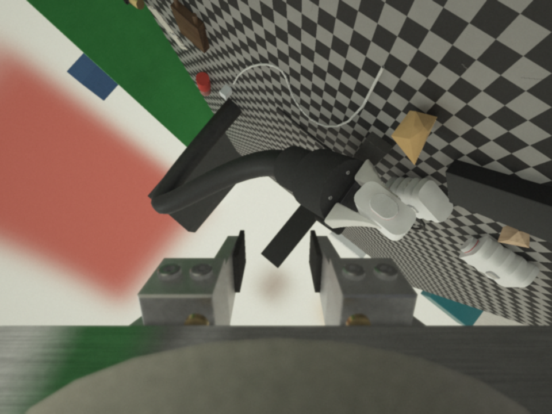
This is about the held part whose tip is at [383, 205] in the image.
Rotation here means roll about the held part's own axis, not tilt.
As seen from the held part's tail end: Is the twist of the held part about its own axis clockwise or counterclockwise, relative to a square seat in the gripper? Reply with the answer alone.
Counterclockwise
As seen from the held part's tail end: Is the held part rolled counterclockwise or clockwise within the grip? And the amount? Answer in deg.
Counterclockwise, 8°
